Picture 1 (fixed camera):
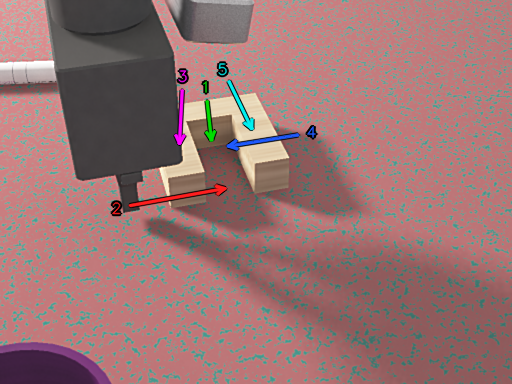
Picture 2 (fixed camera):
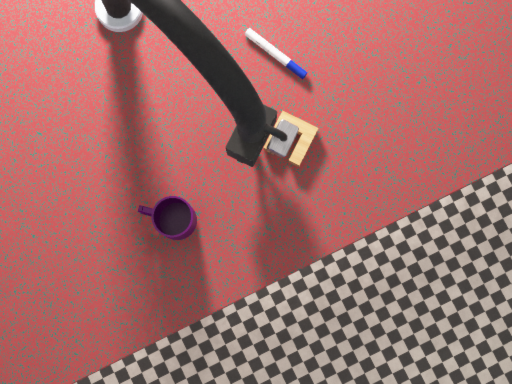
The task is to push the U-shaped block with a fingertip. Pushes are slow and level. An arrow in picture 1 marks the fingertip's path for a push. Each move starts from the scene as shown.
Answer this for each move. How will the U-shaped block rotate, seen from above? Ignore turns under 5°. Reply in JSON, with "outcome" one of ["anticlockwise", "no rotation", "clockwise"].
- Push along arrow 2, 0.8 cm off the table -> {"outcome": "anticlockwise"}
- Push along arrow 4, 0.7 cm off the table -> {"outcome": "no rotation"}
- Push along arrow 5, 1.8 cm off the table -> {"outcome": "clockwise"}
